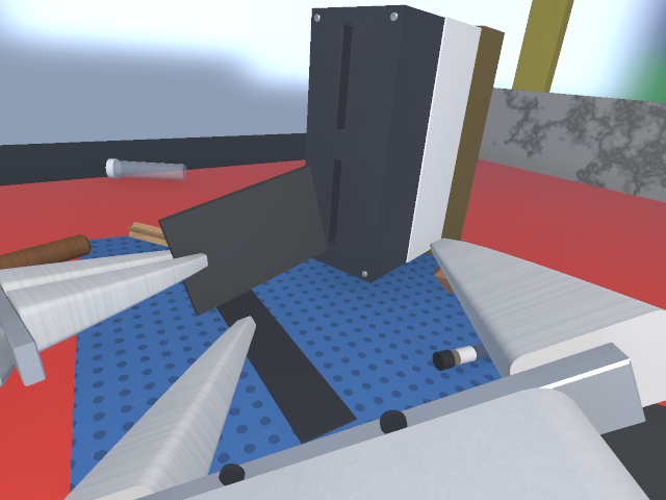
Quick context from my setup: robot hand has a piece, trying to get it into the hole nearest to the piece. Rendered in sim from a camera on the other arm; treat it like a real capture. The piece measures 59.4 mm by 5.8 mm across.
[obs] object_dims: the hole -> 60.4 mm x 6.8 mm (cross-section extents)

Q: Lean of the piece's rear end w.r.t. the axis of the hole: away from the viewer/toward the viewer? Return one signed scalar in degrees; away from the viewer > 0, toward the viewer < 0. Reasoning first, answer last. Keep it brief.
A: Tip at (317, 209)
50 mm back along its center line: (251, 238)
If it were straight, that would be at (259, 226)
The difference has a component of 14.9 px away from the viewer
At about 1.04 px/mm, that's 14.9 / 1.04 = 14.3 mm
Its rear end leans asin(14.3 / 50) = 17° that way, so its tip points toward the viewer
So: 17
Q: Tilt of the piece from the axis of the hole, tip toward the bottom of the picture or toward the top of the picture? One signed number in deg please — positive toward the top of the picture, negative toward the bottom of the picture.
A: 6
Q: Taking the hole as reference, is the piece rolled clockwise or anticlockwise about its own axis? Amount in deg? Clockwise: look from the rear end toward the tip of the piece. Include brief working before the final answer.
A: Across its tip, its midline runs from (307, 165) to (325, 248)
Matched to the hole, that would run from (311, 167) to (321, 246)
So it's rolled about 9° anticlockwise
So: 9° anticlockwise
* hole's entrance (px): (334, 204)
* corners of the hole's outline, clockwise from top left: (333, 159), (341, 161), (334, 245), (327, 242)
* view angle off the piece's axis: 61°
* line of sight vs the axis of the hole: 41°
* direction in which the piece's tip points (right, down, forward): [0.78, -0.40, 0.48]
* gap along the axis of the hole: 18.1 mm
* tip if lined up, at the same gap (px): (317, 209)
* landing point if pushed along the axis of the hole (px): (334, 204)
